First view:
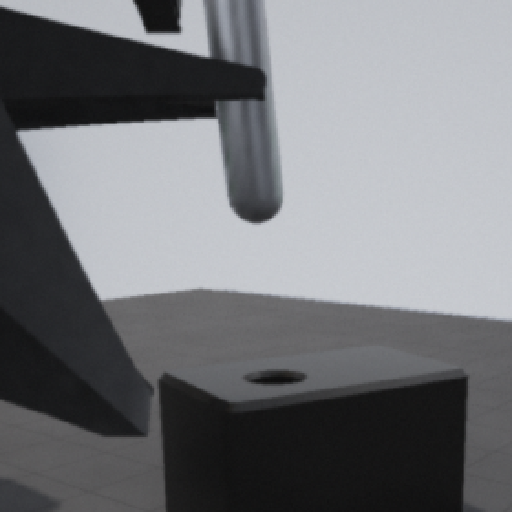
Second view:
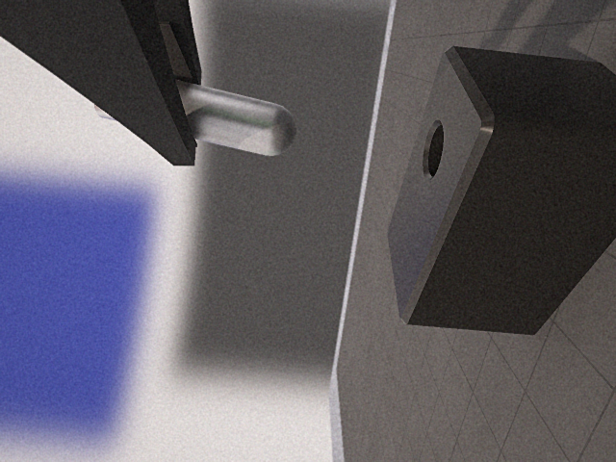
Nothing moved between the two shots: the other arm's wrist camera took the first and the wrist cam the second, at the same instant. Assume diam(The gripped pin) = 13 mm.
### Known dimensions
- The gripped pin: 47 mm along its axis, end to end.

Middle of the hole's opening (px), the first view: (275, 377)
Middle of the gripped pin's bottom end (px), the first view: (258, 223)
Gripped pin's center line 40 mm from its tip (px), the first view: (237, 33)
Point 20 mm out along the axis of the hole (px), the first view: (273, 294)
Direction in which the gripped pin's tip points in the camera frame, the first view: [0.06, 0.93, 0.37]
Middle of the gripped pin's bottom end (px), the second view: (295, 135)
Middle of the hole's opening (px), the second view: (432, 150)
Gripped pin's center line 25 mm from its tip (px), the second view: (196, 112)
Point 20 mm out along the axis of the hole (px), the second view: (357, 143)
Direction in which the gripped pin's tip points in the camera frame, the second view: [0.97, 0.21, 0.09]
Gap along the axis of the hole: 36 mm
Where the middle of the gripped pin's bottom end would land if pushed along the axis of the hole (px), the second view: (436, 150)
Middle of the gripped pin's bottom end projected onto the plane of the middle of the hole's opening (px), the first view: (262, 376)
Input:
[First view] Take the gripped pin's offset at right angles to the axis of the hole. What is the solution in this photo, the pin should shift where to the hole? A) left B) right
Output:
B
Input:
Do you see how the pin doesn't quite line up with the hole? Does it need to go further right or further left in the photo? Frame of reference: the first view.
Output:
It needs to go further right.
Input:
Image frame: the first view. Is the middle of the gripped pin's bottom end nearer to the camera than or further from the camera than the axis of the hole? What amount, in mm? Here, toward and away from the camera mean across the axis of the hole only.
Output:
Further, 2 mm
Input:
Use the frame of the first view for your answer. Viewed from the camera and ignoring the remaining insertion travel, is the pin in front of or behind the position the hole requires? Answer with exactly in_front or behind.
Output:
behind
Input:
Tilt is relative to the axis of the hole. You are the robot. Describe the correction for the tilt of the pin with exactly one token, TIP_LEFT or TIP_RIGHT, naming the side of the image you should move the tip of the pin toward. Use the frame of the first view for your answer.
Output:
TIP_LEFT
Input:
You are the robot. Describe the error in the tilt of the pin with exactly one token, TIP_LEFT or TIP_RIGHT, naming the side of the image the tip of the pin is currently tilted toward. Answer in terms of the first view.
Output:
TIP_RIGHT
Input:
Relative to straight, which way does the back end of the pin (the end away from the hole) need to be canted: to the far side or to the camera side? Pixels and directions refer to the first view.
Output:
Far side
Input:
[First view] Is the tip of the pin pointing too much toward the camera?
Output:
No
